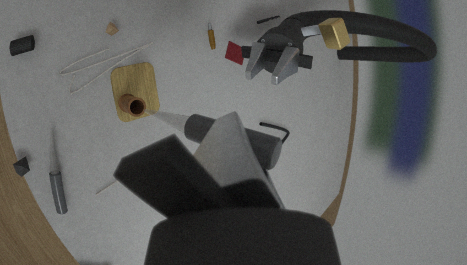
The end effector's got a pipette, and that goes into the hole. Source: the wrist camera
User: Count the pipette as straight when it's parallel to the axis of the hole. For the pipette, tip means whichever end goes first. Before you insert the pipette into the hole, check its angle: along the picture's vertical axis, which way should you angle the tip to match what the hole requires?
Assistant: Down
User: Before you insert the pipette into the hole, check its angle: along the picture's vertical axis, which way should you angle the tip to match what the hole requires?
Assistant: Down
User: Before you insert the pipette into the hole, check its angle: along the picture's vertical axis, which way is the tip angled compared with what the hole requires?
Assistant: Up
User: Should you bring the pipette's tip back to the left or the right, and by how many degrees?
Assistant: The right, 18°
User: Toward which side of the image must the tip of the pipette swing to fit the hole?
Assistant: Right
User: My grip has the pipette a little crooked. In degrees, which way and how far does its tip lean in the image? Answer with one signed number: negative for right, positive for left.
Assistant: 18°
